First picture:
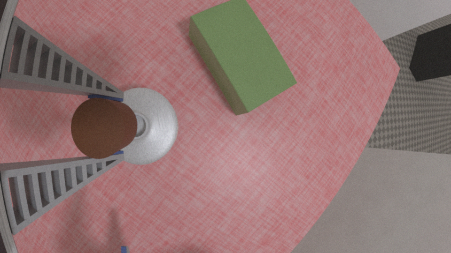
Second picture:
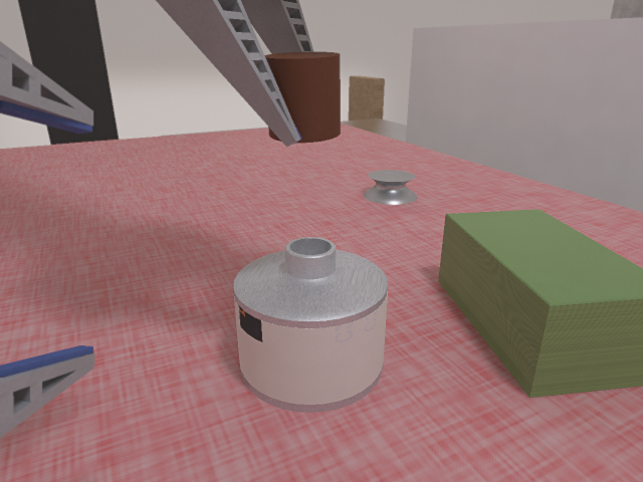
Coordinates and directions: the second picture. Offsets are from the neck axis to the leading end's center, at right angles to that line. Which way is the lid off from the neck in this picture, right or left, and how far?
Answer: Left, 1.6 mm
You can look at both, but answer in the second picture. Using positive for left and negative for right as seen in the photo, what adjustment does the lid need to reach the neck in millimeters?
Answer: -1.6 mm
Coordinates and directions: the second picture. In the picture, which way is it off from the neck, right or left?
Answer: left
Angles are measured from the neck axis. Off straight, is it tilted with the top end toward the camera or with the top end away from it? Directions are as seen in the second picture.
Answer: Top toward
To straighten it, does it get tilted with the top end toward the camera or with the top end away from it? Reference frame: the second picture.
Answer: Top away
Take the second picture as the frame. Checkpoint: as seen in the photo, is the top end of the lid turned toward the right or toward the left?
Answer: left
